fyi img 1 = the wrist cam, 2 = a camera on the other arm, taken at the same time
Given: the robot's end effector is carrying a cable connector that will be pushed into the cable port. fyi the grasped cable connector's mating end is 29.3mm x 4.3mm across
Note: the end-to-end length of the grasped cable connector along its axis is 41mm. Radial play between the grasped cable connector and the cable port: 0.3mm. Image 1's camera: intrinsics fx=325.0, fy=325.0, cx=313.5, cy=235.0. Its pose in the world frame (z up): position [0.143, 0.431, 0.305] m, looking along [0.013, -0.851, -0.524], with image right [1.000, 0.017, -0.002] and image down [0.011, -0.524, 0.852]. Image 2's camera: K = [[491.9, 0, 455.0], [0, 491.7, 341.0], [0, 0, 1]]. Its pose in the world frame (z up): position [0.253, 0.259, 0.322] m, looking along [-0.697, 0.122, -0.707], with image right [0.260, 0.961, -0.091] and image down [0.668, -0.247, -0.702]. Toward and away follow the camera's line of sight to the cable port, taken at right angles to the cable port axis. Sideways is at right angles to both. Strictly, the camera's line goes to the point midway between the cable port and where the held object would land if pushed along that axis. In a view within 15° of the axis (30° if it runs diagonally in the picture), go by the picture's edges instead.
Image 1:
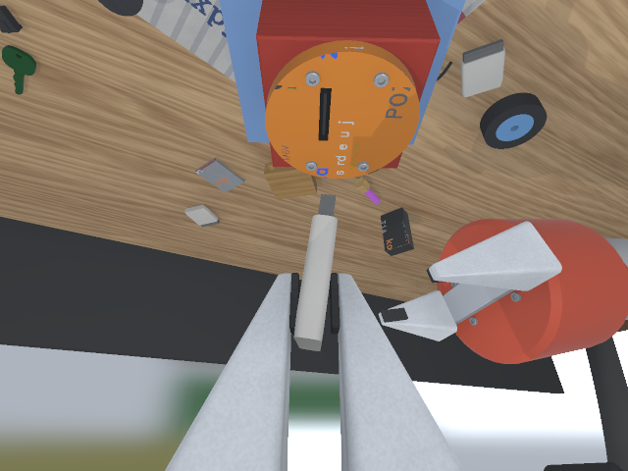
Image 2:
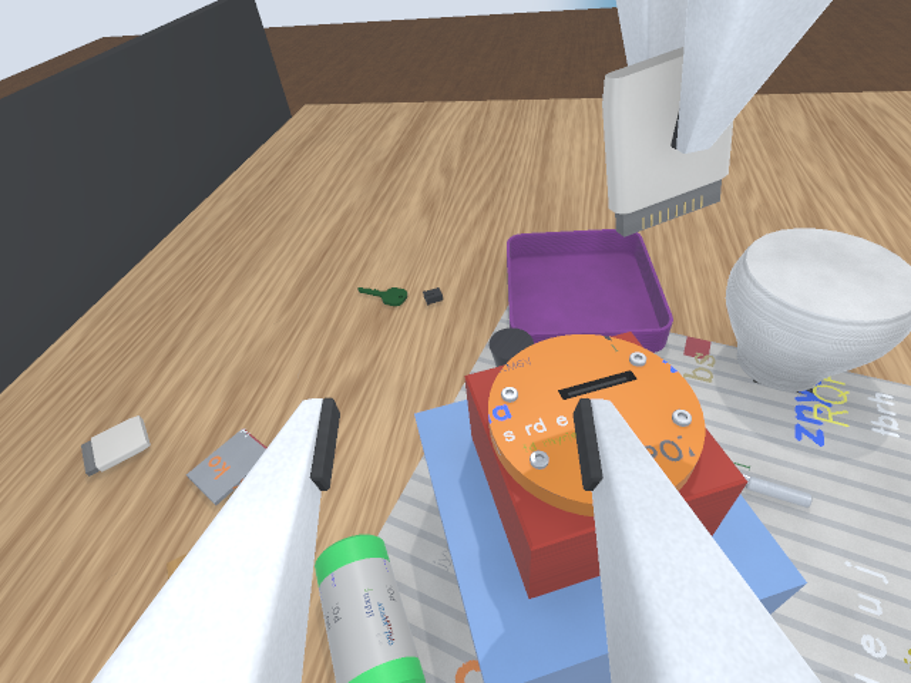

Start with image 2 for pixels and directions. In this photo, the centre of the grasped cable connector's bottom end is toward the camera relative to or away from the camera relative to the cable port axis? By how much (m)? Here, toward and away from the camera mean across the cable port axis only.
Away, 0.0084 m
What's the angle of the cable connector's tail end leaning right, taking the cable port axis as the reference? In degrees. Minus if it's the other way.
-11
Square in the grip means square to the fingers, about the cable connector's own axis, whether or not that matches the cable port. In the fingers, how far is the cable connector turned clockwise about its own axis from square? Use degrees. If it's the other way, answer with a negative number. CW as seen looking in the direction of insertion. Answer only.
-1
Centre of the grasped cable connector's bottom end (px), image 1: (327, 217)
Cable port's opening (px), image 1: (324, 116)
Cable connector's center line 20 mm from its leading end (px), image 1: (319, 274)
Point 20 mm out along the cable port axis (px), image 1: (325, 146)
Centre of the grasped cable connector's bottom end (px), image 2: (667, 216)
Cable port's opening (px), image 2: (597, 384)
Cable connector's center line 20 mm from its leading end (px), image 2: (668, 146)
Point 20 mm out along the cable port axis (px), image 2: (604, 347)
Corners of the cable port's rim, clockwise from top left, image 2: (557, 390), (630, 370), (637, 379), (563, 400)
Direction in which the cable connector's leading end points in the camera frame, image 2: [0.25, 0.75, 0.61]
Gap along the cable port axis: 0.0678 m
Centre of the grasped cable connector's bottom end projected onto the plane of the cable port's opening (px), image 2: (629, 374)
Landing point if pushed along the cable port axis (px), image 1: (324, 91)
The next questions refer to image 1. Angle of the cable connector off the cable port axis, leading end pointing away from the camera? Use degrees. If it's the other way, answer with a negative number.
-7
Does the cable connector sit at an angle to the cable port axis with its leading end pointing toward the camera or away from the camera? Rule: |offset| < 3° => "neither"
Toward
